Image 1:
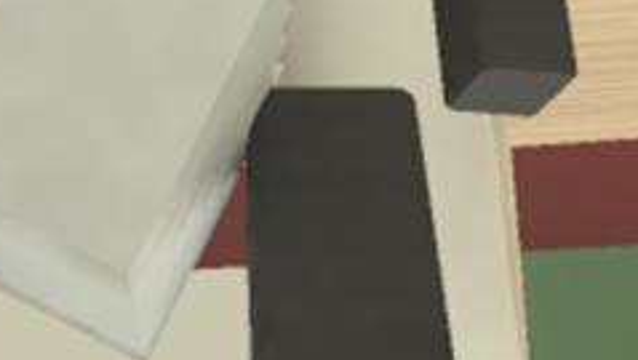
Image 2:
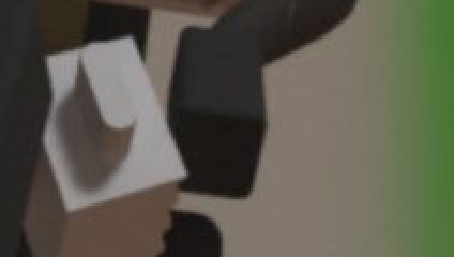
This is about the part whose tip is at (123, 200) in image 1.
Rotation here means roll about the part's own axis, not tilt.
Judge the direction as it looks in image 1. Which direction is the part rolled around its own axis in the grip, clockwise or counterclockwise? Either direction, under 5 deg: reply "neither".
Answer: Clockwise
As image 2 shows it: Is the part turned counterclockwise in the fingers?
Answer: Yes
